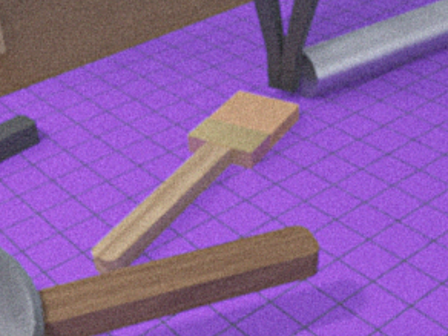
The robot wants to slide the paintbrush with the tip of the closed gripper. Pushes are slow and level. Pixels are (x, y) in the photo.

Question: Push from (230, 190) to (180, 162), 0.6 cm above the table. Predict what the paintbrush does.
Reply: It slides, and turns clockwise by about 25° (seen from above).

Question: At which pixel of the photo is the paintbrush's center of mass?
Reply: (214, 157)

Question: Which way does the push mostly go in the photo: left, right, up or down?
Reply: left
